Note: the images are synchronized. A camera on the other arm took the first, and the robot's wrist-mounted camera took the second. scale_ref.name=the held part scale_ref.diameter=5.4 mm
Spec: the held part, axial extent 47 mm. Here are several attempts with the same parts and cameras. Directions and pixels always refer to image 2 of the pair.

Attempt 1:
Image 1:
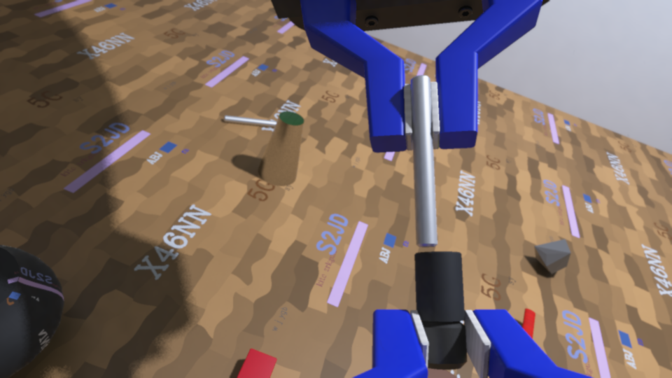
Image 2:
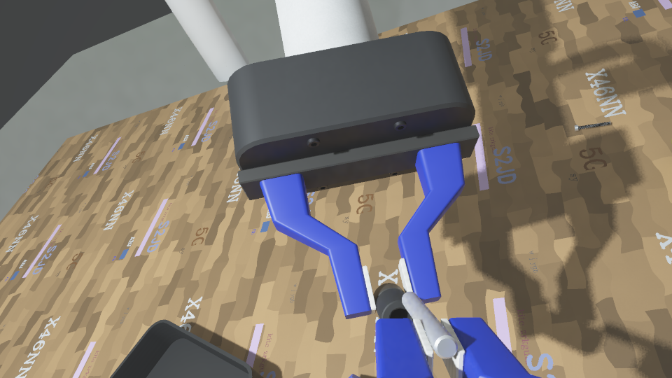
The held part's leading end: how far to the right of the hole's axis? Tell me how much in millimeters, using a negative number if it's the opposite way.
+2.8
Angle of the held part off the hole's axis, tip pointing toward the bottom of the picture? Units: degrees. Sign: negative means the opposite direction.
0
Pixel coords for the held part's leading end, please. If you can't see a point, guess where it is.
(409, 299)
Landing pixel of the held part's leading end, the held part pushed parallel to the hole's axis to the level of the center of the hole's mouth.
(409, 298)

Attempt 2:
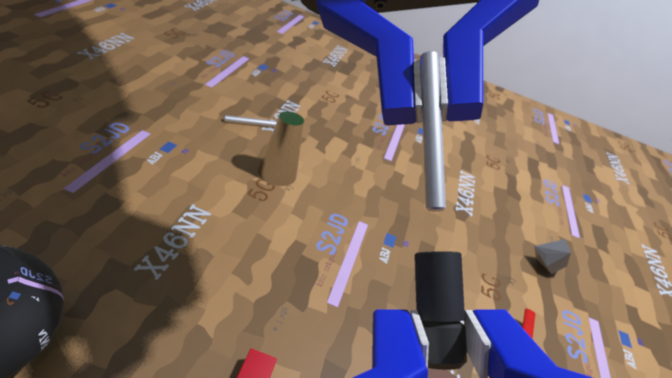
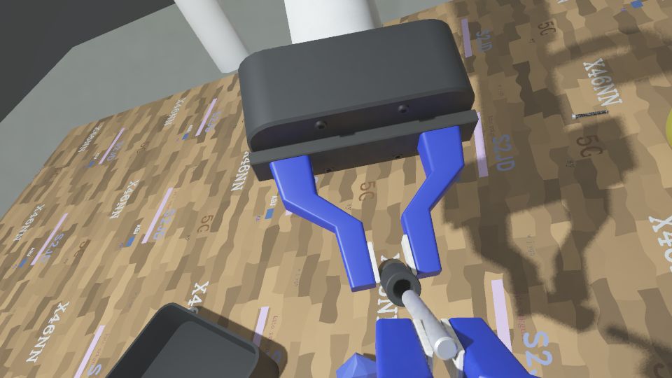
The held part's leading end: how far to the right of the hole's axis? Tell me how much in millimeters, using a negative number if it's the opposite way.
0.0
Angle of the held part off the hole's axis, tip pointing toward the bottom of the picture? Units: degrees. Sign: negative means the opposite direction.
0
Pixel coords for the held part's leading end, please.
(409, 297)
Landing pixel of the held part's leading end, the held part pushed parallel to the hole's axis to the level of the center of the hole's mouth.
(403, 289)

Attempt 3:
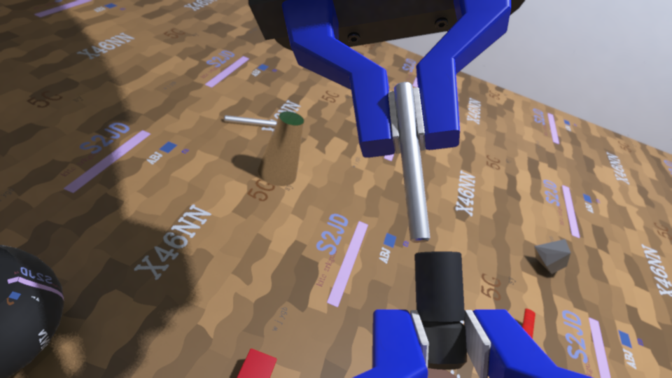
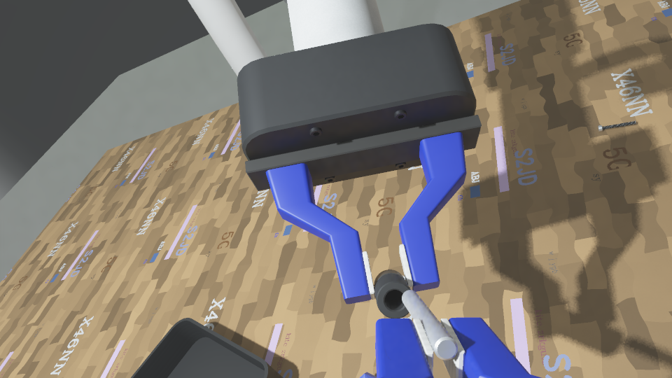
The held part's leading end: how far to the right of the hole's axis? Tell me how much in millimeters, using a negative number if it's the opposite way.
+4.5
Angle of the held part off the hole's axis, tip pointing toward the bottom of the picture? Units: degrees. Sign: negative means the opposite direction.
-3
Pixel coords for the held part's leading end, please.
(409, 297)
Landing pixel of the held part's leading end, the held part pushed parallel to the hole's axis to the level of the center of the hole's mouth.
(408, 295)

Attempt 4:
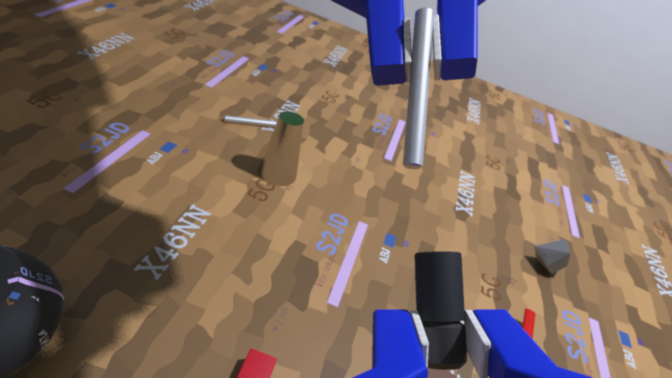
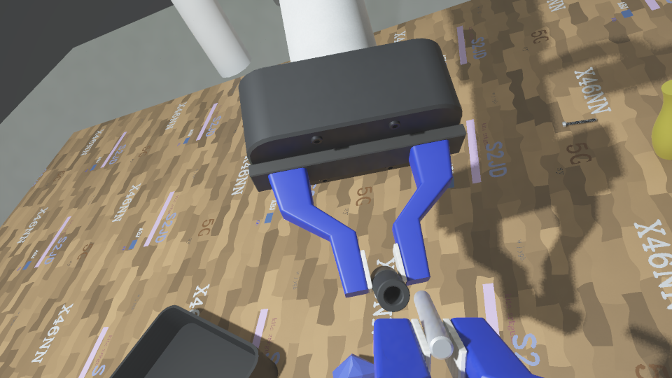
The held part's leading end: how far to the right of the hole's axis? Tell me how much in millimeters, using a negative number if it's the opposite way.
+5.9
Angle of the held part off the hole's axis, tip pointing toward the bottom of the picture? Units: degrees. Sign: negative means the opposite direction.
0
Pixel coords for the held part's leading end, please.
(421, 298)
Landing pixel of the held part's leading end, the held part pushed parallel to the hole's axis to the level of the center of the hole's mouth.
(409, 282)

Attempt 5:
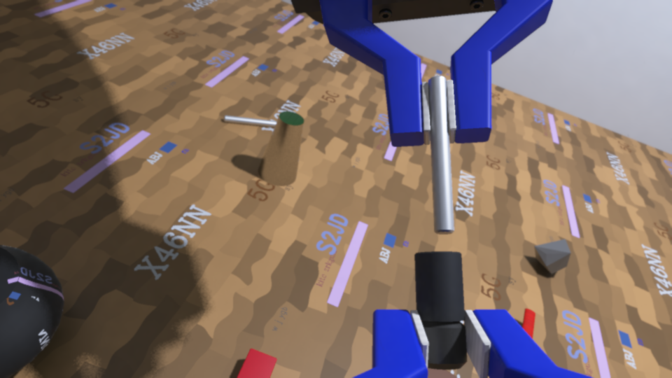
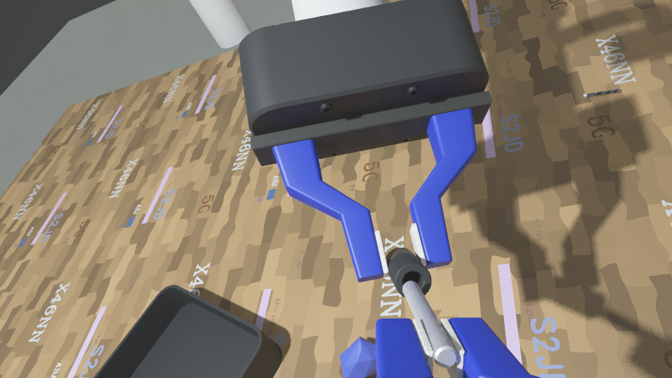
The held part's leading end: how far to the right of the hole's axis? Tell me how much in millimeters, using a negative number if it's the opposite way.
-2.0
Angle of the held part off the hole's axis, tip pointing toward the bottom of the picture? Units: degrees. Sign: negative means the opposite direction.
-4
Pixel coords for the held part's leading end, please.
(410, 288)
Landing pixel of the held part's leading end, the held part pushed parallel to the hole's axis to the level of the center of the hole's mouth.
(407, 283)

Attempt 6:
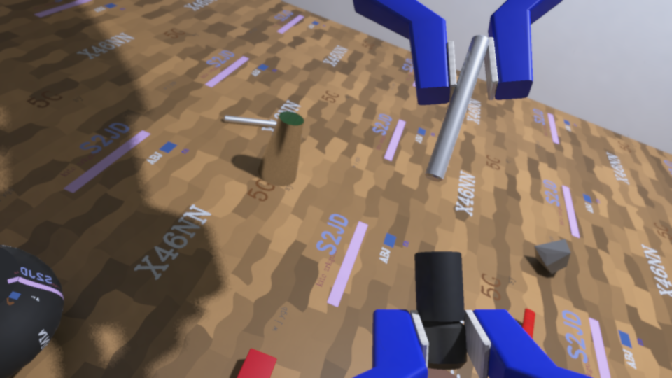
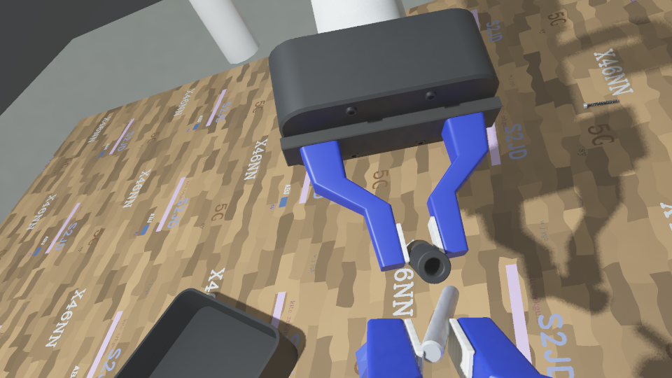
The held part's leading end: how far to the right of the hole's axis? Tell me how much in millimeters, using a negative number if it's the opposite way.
+0.3
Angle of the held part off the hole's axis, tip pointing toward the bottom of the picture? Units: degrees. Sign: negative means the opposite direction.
-3
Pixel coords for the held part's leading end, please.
(450, 293)
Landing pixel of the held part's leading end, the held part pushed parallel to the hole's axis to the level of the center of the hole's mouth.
(435, 278)
